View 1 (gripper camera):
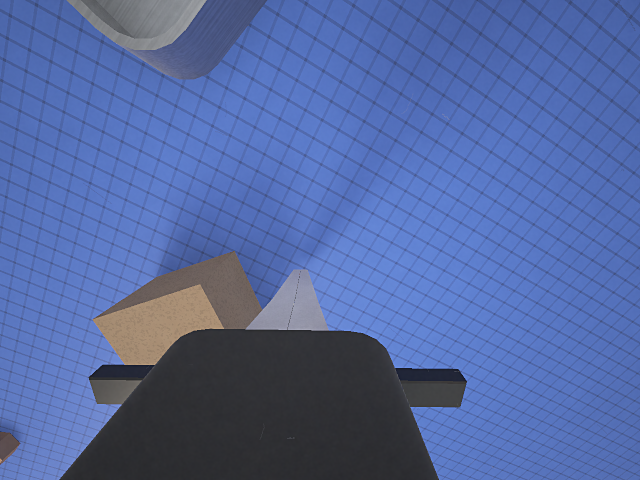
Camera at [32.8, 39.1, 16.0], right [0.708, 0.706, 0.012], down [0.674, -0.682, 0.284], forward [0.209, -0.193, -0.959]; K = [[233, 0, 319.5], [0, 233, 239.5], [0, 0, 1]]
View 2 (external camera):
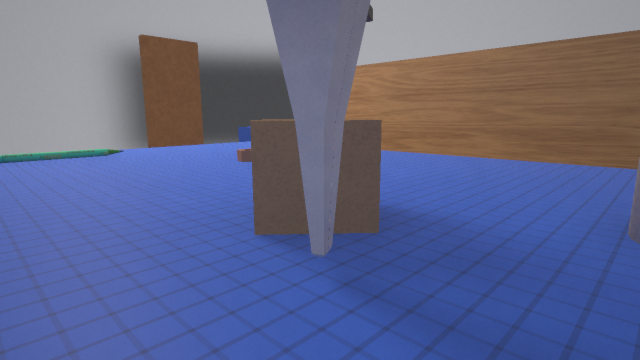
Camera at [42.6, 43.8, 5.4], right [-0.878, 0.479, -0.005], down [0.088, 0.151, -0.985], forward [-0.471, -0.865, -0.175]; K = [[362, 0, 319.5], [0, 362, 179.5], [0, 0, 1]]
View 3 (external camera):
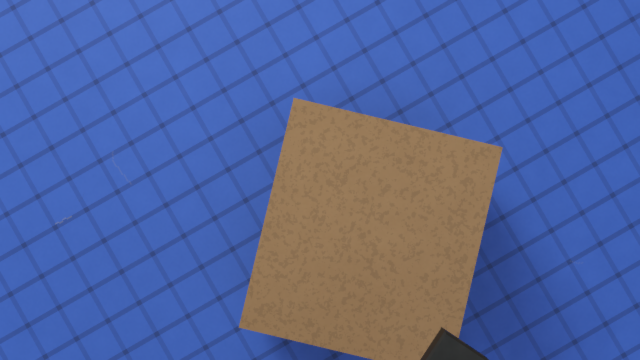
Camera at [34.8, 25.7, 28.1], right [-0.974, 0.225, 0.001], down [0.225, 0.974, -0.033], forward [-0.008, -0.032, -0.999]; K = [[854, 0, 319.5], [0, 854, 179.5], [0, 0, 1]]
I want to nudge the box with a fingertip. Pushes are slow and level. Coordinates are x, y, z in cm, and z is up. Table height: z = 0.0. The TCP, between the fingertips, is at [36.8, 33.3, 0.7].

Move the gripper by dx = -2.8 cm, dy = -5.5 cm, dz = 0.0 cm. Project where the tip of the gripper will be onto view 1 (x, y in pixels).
[221, 296]

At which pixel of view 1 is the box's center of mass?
[195, 317]

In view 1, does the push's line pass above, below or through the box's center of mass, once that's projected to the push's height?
Through it

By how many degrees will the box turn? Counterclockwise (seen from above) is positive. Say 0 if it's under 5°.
0
